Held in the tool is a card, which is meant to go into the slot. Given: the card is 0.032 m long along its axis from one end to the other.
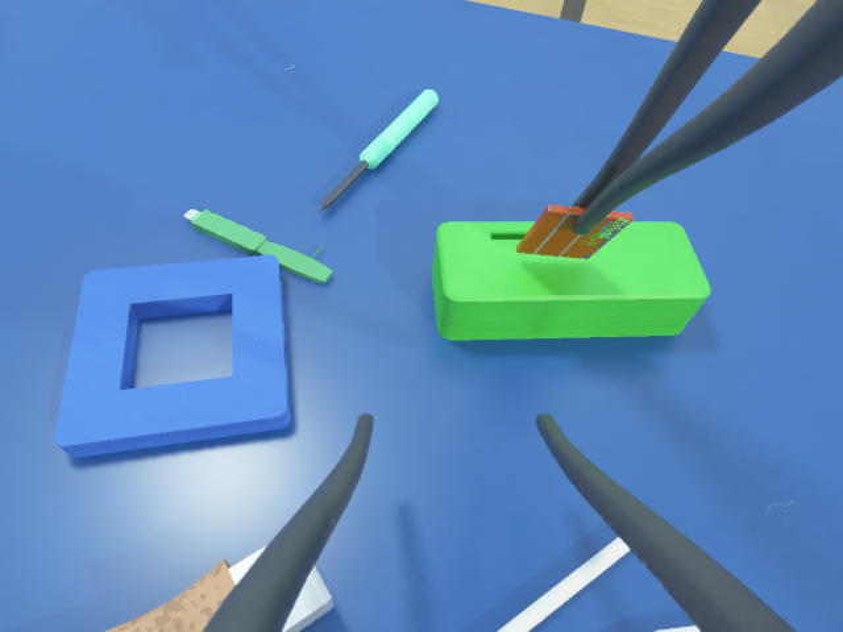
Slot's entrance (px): (527, 235)
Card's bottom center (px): (552, 253)
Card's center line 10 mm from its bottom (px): (562, 242)
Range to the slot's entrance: 20.4 cm
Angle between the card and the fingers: 0.0°
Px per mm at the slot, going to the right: 3.0
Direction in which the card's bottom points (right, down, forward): [-0.14, 0.25, 0.96]
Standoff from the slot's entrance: 3.9 mm
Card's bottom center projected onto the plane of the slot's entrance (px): (549, 261)
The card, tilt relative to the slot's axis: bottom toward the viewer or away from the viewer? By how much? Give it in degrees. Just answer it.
18.6° away
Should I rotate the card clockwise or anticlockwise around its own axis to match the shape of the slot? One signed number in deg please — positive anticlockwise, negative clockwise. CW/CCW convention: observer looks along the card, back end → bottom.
4.6
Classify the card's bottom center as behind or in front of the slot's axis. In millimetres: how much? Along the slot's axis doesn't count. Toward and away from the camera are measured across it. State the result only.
8.4 mm in front
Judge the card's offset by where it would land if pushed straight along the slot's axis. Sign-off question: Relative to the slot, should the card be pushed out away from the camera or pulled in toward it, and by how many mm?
Out away from the camera, 8.4 mm
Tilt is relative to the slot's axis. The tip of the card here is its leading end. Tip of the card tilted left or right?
Left
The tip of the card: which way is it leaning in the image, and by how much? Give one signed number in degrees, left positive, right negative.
10.3°
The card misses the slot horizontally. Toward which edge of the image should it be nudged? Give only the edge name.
left
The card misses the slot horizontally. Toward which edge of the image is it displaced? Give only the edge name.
right
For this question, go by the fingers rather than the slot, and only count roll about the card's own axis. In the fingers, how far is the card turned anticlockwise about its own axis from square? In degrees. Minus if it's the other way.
0.0
